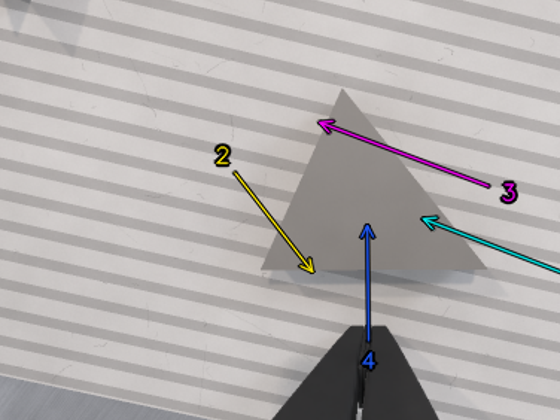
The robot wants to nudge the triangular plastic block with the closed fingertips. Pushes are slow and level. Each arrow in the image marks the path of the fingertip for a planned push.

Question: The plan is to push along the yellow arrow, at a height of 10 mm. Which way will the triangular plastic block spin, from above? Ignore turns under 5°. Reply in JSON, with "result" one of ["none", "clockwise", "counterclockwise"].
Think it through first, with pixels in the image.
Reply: The push goes from (235, 172) to (312, 271).
In the image, it goes mostly down.
The center of mass is at (365, 207).
The push's line passes left of the center of mass.
Pushing down, left of the center of mass, turns it counterclockwise.
Answer: {"result": "counterclockwise"}
